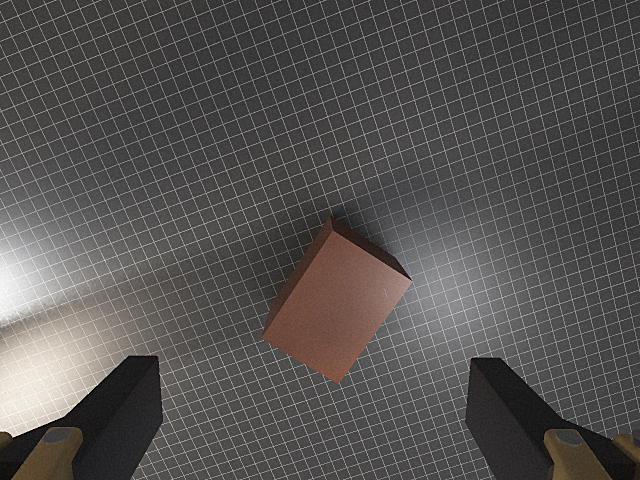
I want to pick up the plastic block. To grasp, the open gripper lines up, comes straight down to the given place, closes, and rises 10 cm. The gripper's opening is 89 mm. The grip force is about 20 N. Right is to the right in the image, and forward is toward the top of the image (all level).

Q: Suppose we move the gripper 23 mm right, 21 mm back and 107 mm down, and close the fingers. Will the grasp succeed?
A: No.

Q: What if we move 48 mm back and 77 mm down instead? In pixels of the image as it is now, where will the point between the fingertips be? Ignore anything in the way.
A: [315, 390]

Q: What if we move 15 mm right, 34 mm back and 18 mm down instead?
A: [358, 450]

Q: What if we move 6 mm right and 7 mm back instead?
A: [335, 410]

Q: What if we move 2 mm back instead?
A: [313, 396]

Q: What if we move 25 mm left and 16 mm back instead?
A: [230, 438]

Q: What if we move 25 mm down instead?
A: [315, 351]

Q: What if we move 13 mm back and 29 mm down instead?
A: [314, 376]

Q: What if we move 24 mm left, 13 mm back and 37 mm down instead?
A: [252, 367]
